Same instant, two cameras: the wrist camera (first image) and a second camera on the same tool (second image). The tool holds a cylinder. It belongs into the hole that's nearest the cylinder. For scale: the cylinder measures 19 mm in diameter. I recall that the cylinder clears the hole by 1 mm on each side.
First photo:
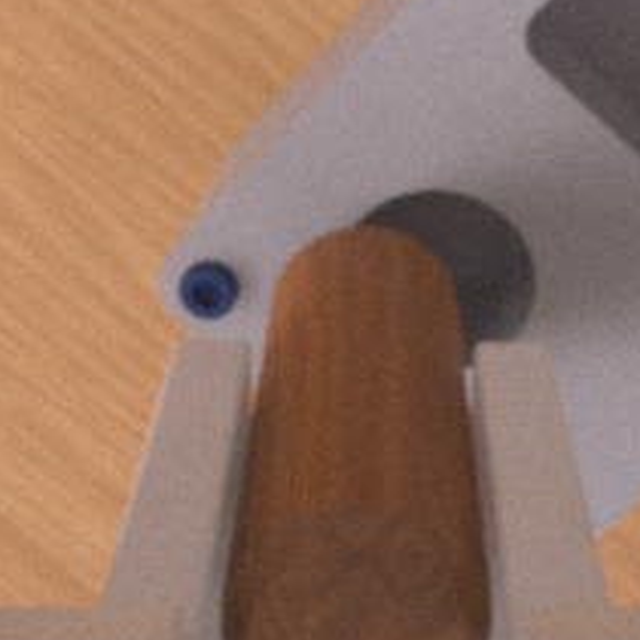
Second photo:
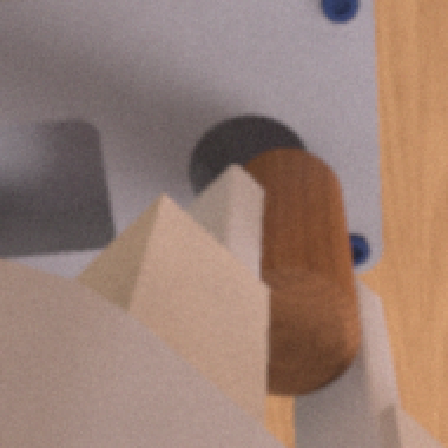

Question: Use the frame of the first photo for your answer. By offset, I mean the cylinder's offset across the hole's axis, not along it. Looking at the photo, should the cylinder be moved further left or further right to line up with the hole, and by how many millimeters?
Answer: Further right, 6.9 mm
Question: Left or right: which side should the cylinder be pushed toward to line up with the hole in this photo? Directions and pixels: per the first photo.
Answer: right
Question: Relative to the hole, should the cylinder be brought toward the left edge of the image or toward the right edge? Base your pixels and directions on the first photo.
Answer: It should be brought toward the right edge.
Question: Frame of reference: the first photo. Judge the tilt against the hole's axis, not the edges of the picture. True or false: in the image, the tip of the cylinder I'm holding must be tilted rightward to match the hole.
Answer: True
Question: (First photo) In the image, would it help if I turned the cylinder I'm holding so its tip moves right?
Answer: Yes
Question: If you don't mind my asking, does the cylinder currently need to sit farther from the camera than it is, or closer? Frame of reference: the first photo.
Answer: closer
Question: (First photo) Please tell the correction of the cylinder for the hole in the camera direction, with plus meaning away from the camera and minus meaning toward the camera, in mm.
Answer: -2.6 mm
